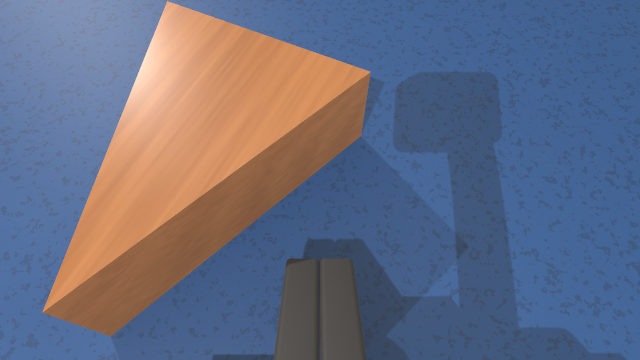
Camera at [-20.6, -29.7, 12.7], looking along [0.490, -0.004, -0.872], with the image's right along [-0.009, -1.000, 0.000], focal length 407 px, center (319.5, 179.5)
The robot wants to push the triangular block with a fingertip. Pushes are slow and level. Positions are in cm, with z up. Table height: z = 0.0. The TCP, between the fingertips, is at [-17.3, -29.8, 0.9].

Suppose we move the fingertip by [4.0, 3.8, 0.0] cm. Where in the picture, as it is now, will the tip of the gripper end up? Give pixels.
[205, 165]

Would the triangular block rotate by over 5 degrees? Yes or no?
Yes

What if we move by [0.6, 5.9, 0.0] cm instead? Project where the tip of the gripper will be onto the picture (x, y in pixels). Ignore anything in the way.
[122, 262]
